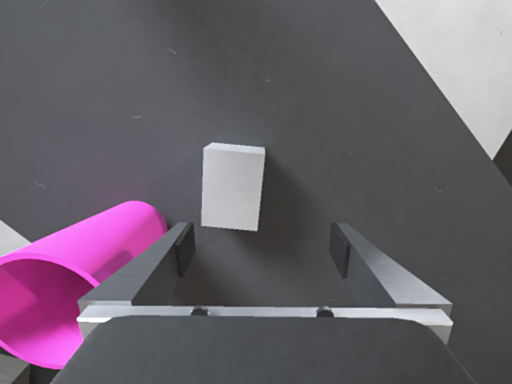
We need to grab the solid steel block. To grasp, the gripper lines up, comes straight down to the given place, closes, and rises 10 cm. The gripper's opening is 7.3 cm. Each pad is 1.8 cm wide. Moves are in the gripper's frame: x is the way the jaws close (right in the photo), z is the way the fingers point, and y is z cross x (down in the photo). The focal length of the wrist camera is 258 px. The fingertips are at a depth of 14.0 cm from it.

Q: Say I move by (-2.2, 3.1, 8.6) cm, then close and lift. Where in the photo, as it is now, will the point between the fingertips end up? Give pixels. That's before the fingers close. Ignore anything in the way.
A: (236, 222)

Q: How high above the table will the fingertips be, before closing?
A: 1.3 cm

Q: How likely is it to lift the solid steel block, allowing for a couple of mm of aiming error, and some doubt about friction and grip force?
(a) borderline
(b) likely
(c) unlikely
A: a

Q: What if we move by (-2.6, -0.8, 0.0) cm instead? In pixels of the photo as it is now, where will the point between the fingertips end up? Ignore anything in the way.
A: (212, 222)

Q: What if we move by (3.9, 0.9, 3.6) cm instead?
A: (319, 225)

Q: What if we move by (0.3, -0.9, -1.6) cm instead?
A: (268, 235)

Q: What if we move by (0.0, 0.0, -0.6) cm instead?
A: (261, 241)

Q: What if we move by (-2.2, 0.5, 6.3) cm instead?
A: (233, 204)

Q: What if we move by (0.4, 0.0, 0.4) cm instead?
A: (268, 233)

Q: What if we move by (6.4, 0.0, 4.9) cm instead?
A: (351, 205)

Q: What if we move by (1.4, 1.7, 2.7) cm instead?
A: (283, 240)
